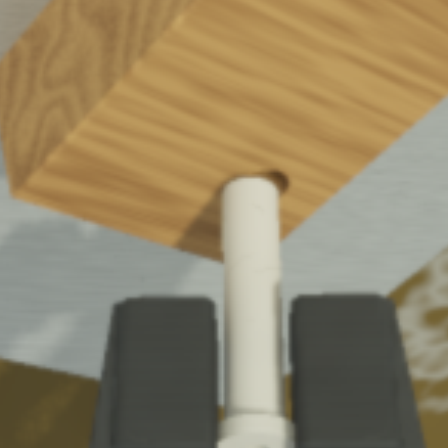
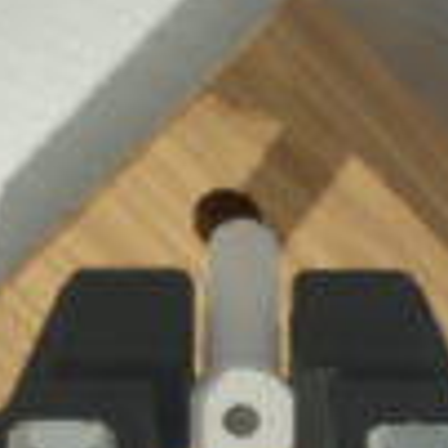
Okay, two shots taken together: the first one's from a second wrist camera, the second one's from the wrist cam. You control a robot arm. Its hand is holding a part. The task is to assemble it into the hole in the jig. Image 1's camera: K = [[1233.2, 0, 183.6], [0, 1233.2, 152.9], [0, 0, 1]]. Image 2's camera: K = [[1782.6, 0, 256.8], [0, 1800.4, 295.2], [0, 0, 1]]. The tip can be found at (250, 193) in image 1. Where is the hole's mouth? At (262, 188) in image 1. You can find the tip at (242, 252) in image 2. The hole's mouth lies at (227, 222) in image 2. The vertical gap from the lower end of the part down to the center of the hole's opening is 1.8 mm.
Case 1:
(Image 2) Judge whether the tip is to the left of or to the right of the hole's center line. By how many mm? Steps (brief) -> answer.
Tip at (242, 252), hole at (227, 222)
Gap along the axis ≈ 1.8 mm
Pushed straight in, it lands at (247, 244)
Its miss has a component of 20.5 px right
Scale that way ≈ 10.7 px/mm
Offset = 20.5 / 10.7 = 1.9 mm
=> 1.9 mm right

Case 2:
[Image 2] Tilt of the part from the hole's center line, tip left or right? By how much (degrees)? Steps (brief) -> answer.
Tip at (242, 252)
30 mm back along its center line: (241, 409)
If it were straight, that would be at (145, 414)
The difference has a component of 93.8 px right
At about 12.91 px/mm, that's 93.8 / 12.91 = 7.3 mm
Its tail end leans asin(7.3 / 30) = 14° that way, so its tip points left
=> 14 degrees left

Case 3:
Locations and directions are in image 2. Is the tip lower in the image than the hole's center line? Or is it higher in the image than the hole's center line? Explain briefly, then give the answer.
Tip at (242, 252), hole at (227, 222)
Gap along the axis ≈ 1.8 mm
Pushed straight in, it lands at (247, 244)
Its miss has a component of 19.8 px toward the bottom of the picture
Scale that way ≈ 10.15 px/mm
Offset = 19.8 / 10.15 = 2.0 mm
=> lower

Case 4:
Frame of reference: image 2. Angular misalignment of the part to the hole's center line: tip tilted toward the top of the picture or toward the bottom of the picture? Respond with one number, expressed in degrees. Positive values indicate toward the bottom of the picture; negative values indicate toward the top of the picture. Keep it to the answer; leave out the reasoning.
2
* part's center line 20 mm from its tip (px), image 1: (253, 346)
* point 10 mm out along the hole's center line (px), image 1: (285, 255)
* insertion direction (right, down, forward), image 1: [-0.23, -0.74, 0.63]
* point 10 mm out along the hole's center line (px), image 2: (197, 267)
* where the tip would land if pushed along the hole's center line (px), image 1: (246, 181)
